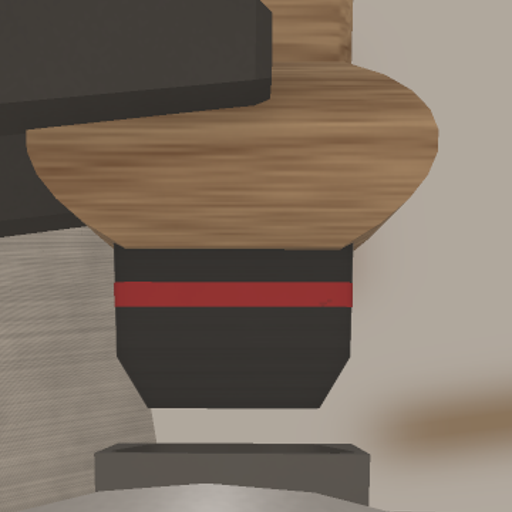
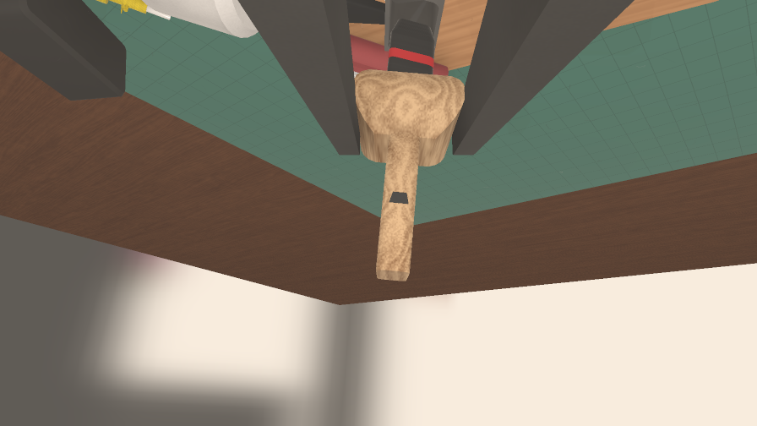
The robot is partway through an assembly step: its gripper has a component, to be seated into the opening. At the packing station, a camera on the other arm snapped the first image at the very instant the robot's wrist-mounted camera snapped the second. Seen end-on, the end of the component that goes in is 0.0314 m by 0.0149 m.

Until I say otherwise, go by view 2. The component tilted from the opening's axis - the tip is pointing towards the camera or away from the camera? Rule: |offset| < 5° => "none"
none

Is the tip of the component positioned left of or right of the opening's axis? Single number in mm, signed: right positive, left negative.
0.6

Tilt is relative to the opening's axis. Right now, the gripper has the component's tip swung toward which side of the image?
Right

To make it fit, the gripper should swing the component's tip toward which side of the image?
Left
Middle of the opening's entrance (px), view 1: (233, 448)
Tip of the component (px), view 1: (233, 406)
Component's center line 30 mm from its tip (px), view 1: (233, 184)
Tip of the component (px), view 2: (412, 39)
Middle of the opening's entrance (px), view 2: (412, 25)
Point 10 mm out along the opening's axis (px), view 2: (410, 50)
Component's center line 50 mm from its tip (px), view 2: (401, 173)
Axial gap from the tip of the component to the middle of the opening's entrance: 5.9 mm
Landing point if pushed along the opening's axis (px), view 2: (413, 25)
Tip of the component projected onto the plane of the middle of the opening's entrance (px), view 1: (233, 447)
